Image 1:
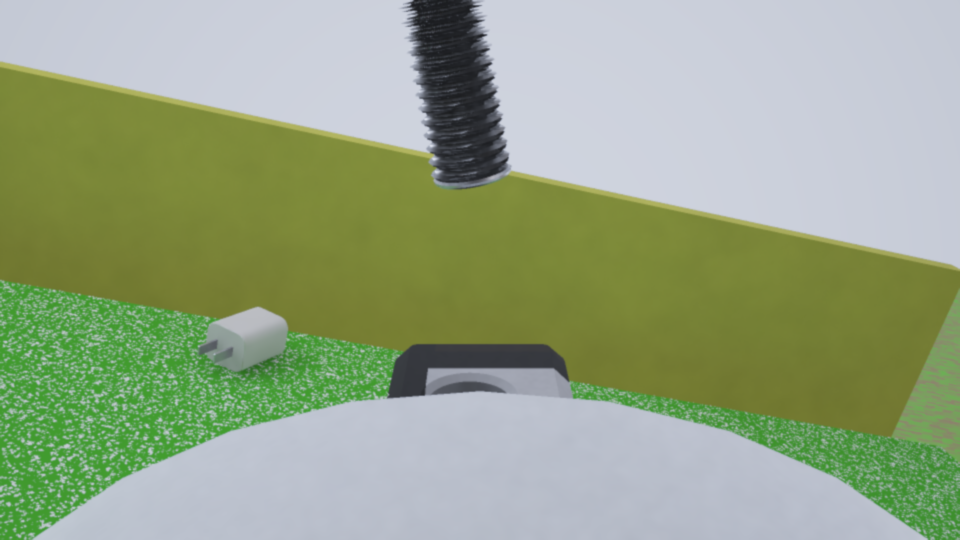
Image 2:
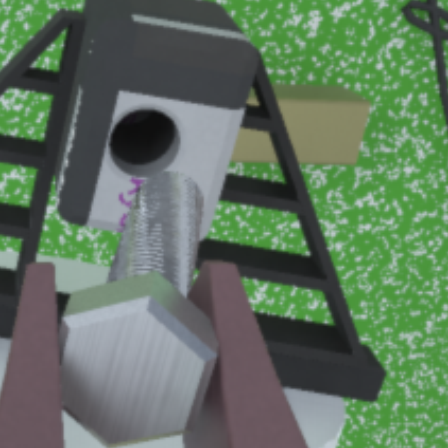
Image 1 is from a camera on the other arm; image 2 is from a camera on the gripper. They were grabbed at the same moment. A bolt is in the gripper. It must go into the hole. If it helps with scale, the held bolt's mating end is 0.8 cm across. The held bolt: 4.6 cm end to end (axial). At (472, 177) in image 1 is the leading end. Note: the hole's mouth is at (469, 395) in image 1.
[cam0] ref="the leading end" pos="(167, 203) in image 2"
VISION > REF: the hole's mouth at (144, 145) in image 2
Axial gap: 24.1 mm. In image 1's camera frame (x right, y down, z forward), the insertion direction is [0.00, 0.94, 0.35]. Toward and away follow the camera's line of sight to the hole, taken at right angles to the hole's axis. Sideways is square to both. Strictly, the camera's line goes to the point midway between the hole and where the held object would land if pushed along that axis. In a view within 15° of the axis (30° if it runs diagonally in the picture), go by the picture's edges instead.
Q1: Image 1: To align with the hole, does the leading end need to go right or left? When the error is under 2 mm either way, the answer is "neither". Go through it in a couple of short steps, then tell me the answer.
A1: Leading end at (472, 177), hole at (469, 395)
Gap along the axis ≈ 24.1 mm
Pushed straight in, it lands at (473, 394)
Its miss has a component of 4.3 px right
Scale that way ≈ 9.2 px/mm
Offset = 4.3 / 9.2 = 0.5 mm
=> neither
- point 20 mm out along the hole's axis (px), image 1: (468, 219)
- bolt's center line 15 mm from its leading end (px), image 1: (444, 20)
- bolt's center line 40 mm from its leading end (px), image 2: (133, 351)
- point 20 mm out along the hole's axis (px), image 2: (159, 193)
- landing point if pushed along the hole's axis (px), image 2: (148, 143)
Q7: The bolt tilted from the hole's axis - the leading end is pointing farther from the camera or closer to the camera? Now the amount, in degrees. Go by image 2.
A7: farther, 4°
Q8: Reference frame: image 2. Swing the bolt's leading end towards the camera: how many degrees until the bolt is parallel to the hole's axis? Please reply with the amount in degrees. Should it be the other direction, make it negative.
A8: 4
